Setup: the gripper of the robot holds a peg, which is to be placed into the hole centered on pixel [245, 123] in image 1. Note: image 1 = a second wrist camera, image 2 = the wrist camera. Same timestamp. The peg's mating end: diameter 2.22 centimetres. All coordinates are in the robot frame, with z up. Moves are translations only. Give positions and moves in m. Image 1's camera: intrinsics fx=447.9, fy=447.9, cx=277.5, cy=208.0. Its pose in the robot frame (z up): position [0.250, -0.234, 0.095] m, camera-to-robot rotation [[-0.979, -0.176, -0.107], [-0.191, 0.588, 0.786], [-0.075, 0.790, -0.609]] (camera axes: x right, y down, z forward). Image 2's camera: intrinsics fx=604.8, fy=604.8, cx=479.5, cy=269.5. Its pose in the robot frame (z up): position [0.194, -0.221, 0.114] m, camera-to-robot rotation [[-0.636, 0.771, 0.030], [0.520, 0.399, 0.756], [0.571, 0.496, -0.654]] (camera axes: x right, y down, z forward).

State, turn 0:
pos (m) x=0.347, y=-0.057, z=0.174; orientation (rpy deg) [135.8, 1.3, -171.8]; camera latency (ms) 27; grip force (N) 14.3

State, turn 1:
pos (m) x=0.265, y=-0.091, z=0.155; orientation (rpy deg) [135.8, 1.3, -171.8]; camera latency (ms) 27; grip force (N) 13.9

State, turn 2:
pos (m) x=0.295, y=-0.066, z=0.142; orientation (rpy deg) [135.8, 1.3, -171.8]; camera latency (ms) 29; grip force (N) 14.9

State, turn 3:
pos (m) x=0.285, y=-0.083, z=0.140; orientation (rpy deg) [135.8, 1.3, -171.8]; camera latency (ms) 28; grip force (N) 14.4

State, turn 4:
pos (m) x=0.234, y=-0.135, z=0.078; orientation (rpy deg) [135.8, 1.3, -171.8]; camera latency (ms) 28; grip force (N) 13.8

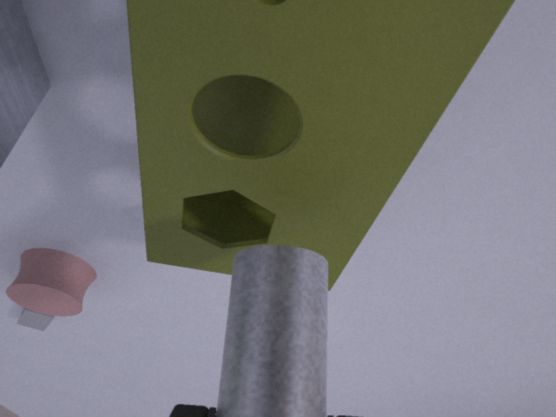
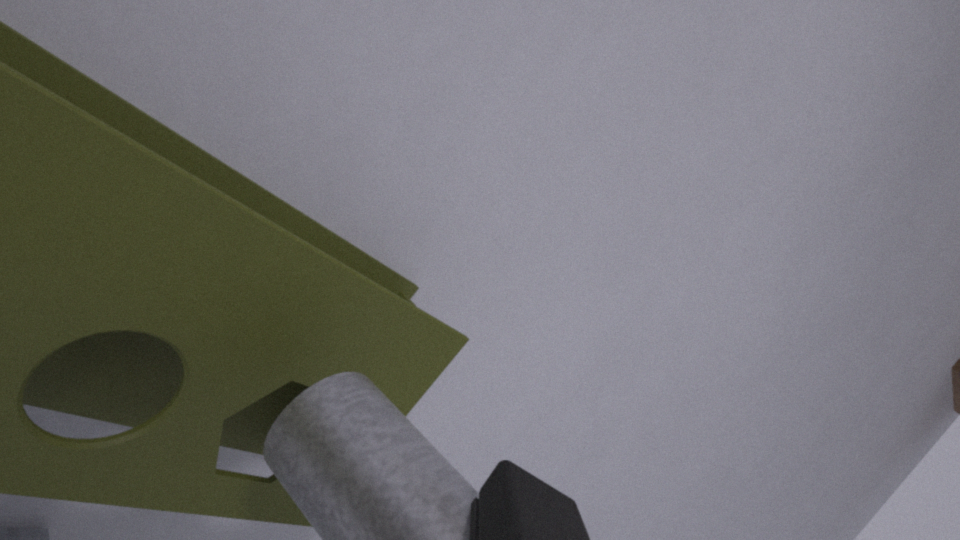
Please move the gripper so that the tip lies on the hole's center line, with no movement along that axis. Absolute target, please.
x=0.248, y=-0.162, z=0.078
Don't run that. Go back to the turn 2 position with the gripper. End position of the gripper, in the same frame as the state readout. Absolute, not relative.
x=0.295, y=-0.066, z=0.142
